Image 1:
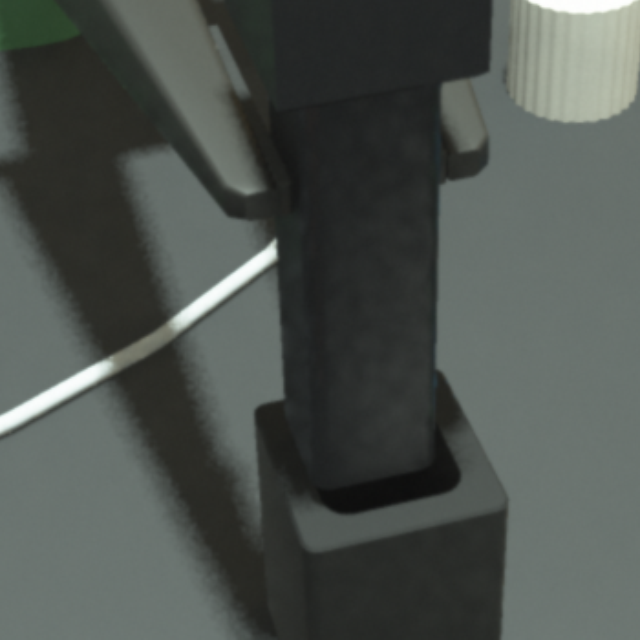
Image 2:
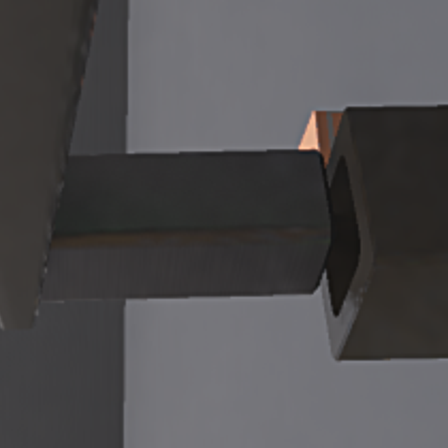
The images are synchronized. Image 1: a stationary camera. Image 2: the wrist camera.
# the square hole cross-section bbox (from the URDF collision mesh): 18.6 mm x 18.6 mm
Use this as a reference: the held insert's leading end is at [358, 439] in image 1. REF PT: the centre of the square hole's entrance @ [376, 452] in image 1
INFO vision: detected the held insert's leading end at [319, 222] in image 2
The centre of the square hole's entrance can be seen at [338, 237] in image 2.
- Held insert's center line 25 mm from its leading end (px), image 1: [355, 292]
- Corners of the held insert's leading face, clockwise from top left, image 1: [289, 412], [393, 390], [429, 466], [320, 491]
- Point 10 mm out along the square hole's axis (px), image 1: [375, 396]
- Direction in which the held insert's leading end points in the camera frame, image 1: [0.07, 0.82, 0.57]
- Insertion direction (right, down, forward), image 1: [0.07, 0.82, 0.57]
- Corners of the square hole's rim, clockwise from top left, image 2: [343, 144], [363, 253], [334, 326], [317, 224]
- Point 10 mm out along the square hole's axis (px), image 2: [269, 239]
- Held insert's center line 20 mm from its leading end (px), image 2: [181, 226]
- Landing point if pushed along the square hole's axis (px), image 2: [337, 222]
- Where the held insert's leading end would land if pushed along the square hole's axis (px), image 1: [358, 453]
